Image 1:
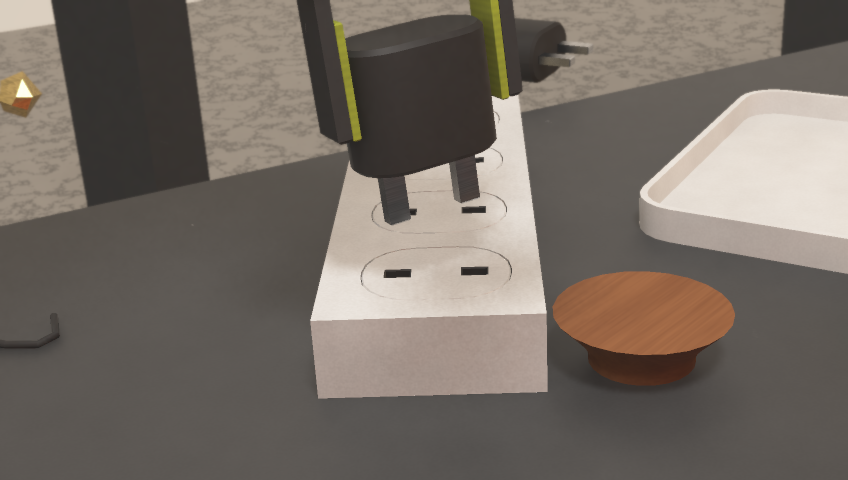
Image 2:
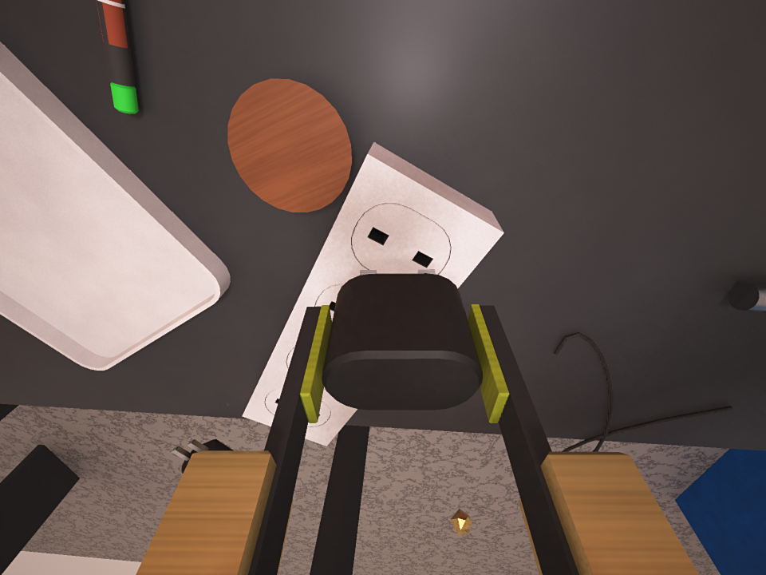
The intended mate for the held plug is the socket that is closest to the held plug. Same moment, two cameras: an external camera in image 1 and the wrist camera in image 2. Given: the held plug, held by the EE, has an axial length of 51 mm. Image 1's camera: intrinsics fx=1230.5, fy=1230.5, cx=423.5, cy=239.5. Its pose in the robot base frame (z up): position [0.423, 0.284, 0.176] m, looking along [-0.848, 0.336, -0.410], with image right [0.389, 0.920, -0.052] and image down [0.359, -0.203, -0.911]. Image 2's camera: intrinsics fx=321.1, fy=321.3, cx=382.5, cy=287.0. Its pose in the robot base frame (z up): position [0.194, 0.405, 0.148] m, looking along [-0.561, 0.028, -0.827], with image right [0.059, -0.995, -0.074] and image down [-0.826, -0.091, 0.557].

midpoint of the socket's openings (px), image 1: [436, 272]
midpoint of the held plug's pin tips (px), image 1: [433, 210]
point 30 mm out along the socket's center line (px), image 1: [430, 173]
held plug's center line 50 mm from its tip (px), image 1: [407, 35]
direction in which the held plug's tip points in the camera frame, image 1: [0.14, 0.92, 0.37]
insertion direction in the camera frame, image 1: [0.05, 0.91, 0.41]
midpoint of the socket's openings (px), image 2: [400, 248]
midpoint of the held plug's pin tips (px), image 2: [397, 273]
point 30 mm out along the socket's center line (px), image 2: [398, 286]
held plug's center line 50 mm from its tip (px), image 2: [401, 383]
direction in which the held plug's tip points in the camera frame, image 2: [0.01, -0.61, 0.79]
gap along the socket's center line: 18 mm
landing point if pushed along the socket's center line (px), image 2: [398, 251]
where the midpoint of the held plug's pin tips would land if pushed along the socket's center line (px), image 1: [436, 269]

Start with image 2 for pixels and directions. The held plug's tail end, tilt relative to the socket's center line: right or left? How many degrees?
right, 4°

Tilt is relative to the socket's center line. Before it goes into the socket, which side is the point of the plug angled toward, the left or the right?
It's angled toward the left.

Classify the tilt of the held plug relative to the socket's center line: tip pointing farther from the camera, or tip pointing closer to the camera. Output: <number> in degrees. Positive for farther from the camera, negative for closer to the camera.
-4

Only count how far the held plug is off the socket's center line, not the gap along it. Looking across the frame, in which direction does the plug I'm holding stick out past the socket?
To the left.

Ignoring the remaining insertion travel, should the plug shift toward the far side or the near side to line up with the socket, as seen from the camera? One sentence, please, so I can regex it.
It should shift toward the near side.

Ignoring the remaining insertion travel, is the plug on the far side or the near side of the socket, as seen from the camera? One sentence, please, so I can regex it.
It is on the far side.

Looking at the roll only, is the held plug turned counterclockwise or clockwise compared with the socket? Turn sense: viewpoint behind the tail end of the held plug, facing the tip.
counterclockwise

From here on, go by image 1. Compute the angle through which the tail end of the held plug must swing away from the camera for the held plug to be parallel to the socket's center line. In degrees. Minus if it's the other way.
-2

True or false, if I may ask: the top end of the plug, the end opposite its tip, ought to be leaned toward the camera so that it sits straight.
True
